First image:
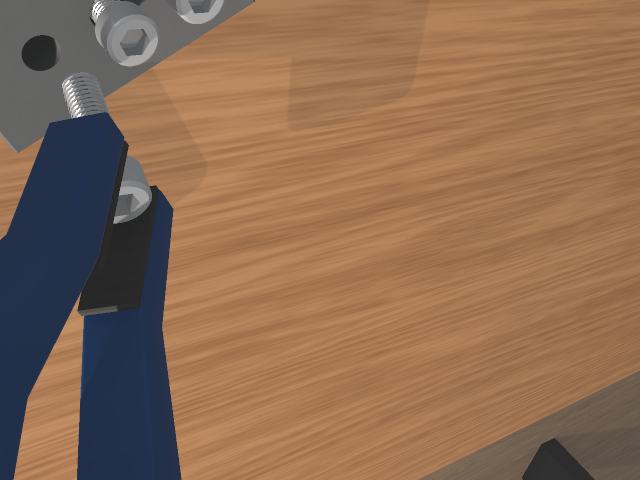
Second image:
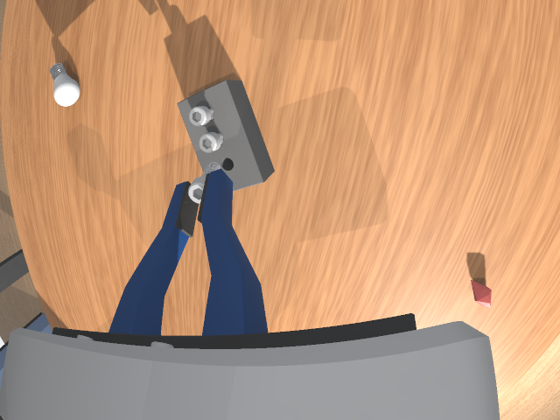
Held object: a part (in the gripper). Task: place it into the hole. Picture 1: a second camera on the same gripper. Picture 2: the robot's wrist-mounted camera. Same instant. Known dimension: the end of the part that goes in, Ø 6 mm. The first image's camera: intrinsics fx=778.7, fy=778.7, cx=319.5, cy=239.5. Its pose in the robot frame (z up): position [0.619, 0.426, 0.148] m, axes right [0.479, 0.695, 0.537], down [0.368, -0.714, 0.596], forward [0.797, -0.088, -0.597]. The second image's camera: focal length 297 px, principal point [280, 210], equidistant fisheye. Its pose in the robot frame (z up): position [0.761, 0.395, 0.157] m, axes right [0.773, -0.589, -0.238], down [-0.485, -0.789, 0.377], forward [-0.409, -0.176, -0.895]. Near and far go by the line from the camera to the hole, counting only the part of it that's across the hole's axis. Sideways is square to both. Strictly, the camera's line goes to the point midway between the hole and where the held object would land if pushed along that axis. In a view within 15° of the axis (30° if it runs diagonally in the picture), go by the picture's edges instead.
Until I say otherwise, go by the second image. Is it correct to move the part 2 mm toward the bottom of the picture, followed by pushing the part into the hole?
No. Swing the part's tail end 13.0 deg toward the top of the picture and 5.8 deg away from the viewer, pivoting on its leading end. Then make that move, and push it straight in.
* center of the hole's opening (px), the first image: [41, 53]
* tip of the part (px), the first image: [79, 85]
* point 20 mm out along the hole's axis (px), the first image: [82, 110]
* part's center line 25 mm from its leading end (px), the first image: [119, 199]
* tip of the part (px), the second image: [214, 167]
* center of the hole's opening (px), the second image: [227, 164]
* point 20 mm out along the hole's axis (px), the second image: [209, 175]
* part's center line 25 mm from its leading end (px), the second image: [199, 192]
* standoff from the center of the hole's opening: 14 mm
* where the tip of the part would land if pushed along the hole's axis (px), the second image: [226, 160]
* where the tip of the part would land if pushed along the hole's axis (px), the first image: [51, 46]
